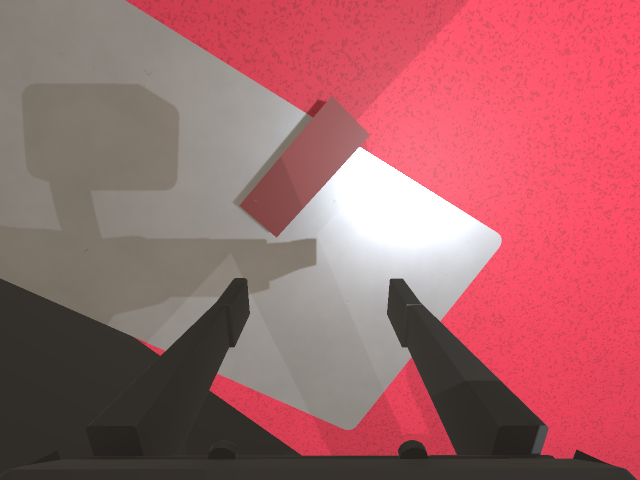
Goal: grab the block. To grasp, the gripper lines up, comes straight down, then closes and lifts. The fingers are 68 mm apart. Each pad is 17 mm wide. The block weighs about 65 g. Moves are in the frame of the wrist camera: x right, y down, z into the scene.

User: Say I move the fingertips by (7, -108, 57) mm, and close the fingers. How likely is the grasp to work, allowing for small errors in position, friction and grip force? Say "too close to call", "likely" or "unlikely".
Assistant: likely

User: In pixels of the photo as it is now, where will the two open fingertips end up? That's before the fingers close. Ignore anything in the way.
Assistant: (281, 125) and (377, 126)

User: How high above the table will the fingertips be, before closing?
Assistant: 11 mm

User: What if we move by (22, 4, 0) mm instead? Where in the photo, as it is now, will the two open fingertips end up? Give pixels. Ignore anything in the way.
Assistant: (293, 304) and (432, 304)

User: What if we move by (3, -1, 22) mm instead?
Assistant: (264, 286) and (383, 287)

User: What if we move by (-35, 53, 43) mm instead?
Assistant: (213, 363) and (317, 363)

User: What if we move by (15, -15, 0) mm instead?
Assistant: (280, 266) and (419, 267)

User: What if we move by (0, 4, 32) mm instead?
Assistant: (263, 292) and (374, 292)

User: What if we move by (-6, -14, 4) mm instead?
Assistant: (238, 267) and (373, 267)

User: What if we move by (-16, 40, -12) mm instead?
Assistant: (205, 392) and (358, 392)

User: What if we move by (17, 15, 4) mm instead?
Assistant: (284, 324) and (418, 324)
